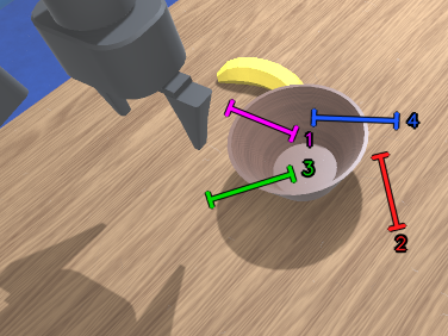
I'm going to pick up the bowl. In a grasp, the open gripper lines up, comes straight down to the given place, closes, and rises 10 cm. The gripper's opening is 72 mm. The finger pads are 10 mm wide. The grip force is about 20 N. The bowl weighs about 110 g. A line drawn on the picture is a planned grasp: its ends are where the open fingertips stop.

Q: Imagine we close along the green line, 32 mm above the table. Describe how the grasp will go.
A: It swings in the fingers, since they grip too far from its center of mass.
